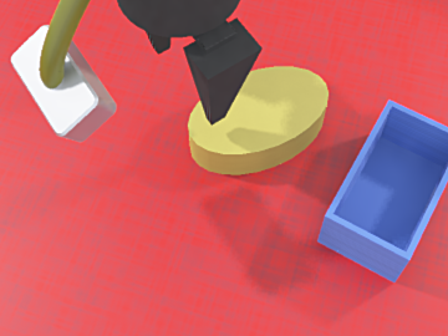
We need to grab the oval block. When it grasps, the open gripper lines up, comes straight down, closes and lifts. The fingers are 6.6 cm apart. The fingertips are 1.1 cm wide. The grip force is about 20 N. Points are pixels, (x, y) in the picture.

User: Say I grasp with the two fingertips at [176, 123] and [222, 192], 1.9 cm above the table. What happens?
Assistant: It slips out as the fingers close.
